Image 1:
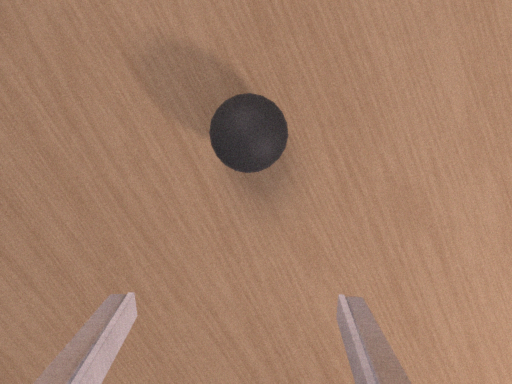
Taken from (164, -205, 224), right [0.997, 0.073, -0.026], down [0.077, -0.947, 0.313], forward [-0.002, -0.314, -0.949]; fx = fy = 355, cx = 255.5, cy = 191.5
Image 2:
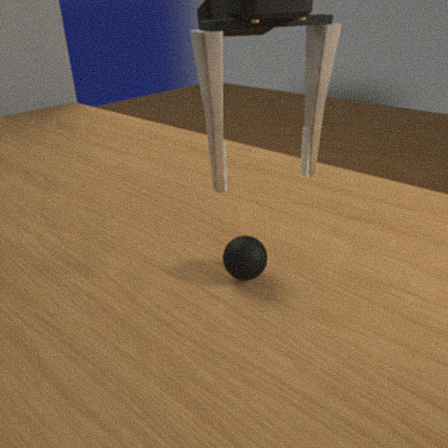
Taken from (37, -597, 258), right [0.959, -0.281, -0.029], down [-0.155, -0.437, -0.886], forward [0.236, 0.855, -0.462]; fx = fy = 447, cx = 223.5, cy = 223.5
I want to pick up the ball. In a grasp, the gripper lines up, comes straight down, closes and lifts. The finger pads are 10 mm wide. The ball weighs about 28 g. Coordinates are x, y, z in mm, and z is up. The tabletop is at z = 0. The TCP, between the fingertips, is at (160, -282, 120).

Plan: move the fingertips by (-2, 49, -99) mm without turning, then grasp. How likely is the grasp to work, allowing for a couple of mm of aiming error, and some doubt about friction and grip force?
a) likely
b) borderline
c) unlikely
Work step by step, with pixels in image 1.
Open fingertips: (189, 125) and (312, 125)
Their height above the table: 21 mm
Way in: clear.
The fingers overlap it by 24 mm from their tips.
Width at the pads: 44 mm
Once gripped, the pads press on it head-on.
Weight: about 28 g
Center of mass: (248, 133), 4 mm horizontally from the middle of where it's gripped
The pads can hold that.
Answer: a

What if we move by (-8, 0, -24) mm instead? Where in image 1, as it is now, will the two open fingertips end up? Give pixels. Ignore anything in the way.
(138, 266) and (307, 268)

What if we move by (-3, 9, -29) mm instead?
(153, 242) and (320, 243)
